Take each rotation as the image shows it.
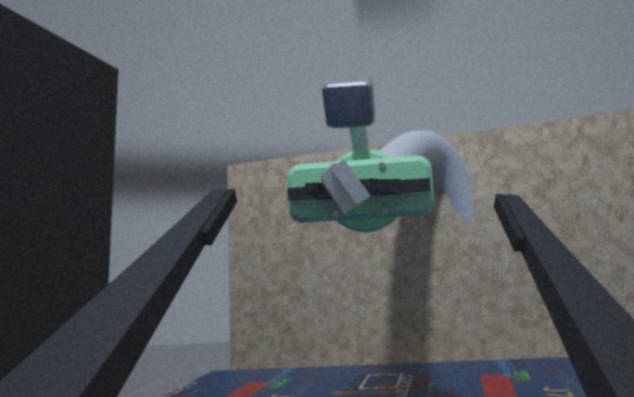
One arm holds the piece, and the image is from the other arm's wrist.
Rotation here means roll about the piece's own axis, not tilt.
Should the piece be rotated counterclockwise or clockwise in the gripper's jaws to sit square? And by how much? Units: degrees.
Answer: clockwise, 32°
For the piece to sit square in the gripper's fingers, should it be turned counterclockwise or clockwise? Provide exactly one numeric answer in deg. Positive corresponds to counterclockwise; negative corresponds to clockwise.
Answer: -32
